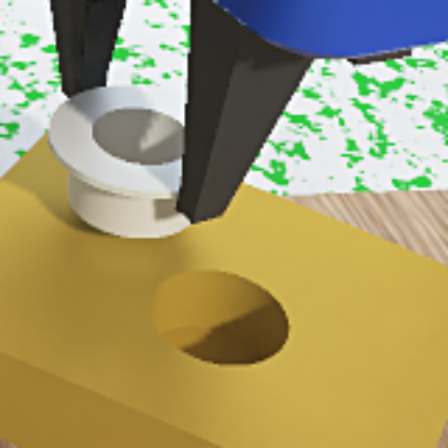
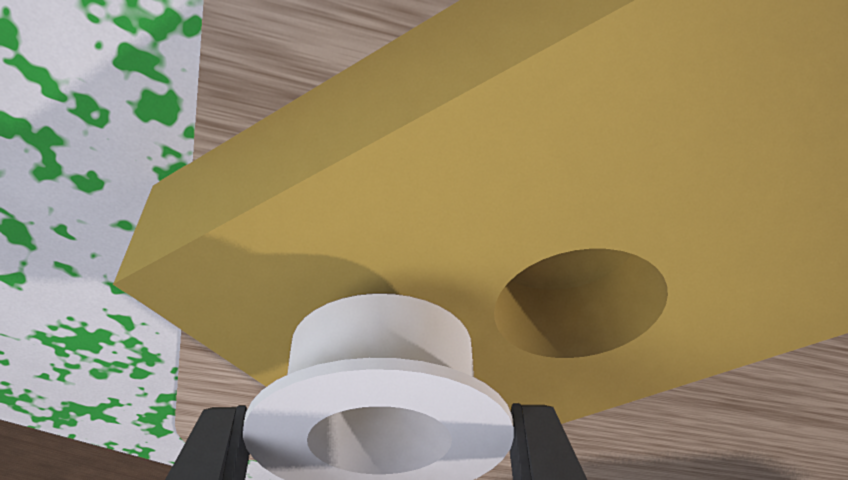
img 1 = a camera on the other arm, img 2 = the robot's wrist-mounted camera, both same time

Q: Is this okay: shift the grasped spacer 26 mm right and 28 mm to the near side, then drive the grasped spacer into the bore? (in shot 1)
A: Yes. It's already straight, so go ahead.
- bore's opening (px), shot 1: [220, 315]
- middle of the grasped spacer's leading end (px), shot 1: [133, 196]
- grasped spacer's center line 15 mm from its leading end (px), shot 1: [140, 147]
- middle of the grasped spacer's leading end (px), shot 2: [382, 350]
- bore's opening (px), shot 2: [579, 308]
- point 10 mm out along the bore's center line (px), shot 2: [589, 350]
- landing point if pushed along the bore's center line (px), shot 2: [383, 313]
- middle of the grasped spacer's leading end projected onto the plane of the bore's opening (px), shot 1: [128, 222]
